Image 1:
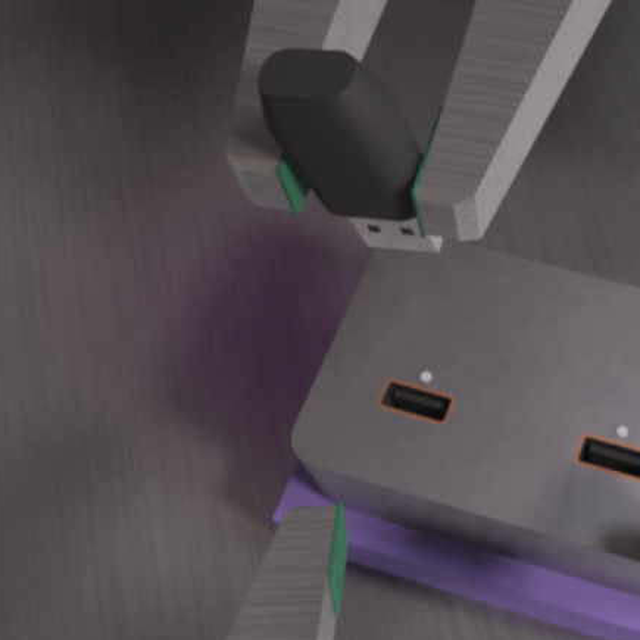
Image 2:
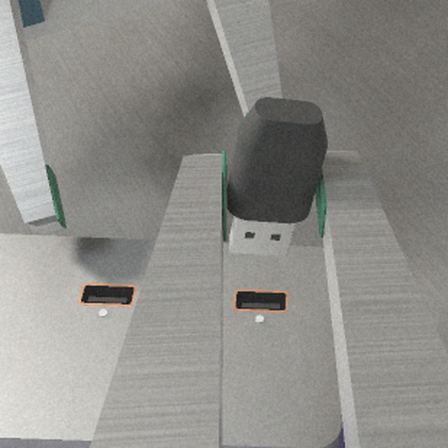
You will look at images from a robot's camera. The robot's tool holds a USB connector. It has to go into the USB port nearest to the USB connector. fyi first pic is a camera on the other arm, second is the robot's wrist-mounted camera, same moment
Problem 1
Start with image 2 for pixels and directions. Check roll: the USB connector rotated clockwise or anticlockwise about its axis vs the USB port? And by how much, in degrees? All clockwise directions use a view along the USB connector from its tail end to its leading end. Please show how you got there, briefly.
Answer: Across its leading end, its midline runs from [229, 245] to [286, 248]
Matched to the USB port, that would run from [229, 243] to [286, 250]
So it's rolled about 5° anticlockwise
So: 5° anticlockwise
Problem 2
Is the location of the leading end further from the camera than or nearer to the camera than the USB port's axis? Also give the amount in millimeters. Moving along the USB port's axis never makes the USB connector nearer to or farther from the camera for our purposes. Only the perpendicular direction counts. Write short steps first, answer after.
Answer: Image 2: leading end at [258, 247], USB port at [260, 300]
Image 1: leading end at [406, 237], USB port at [416, 401]
Let g be the gap along the axis, d the offset away from image 2's camera, and s the offset to the right in image 2
s ≈ -0.8 mm
In image 2 it looks 10.8 mm out along the axis: 0.54 g + 0.84 d = 10.8
In image 1 it looks 24.4 mm out along the axis: 0.45 g - 0.74 d + 0.51 s = 24.4
Solving: g = 37.1 mm, d = -11.0 mm
So: 11.0 mm nearer
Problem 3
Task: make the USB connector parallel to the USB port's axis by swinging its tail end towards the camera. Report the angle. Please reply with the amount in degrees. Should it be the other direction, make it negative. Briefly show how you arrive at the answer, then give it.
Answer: Leading end at [258, 247]
30 mm back along its center line: [283, 136]
If it were straight, that would be at [258, 145]
The difference has a component of 11.0 px further from the camera
At about 3.88 px/mm, that's 11.0 / 3.88 = 2.8 mm
Its tail end leans asin(2.8 / 30) = 5° that way, so its leading end points nearer to the camera
So: +5
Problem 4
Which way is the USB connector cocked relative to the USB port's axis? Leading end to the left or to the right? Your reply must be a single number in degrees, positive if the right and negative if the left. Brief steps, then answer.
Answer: Leading end at [258, 247]
30 mm back along its center line: [283, 136]
If it were straight, that would be at [258, 145]
The difference has a component of 24.5 px to the right
At about 5.48 px/mm, that's 24.5 / 5.48 = 4.5 mm
Its tail end leans asin(4.5 / 30) = 9° that way, so its leading end points to the left
So: -9
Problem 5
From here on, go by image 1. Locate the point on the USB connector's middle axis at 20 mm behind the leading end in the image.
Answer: [357, 157]
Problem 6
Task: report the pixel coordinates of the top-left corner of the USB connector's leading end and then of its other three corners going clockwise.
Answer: [374, 222], [446, 228], [439, 253], [367, 247]
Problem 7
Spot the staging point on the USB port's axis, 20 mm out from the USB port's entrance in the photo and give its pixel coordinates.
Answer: [398, 350]
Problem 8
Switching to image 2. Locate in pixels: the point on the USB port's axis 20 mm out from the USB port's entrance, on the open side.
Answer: [261, 253]
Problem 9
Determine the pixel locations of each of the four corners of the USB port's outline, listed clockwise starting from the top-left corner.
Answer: [236, 291], [286, 293], [285, 310], [235, 308]
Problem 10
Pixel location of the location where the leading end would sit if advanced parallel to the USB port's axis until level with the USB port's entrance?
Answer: [257, 340]
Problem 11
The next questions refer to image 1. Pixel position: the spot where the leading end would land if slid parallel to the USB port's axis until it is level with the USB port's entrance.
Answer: [437, 352]
